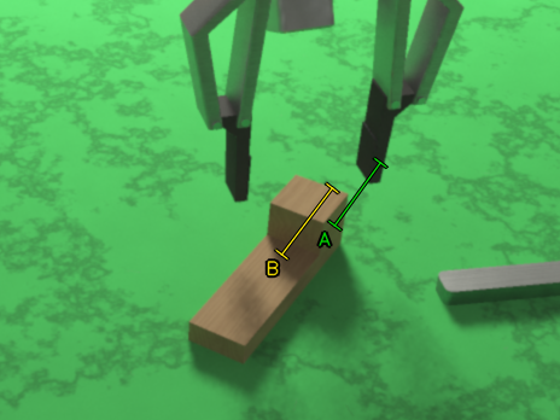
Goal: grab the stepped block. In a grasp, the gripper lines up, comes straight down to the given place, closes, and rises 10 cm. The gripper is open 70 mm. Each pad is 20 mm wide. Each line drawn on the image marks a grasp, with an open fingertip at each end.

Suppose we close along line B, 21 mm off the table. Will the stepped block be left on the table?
No
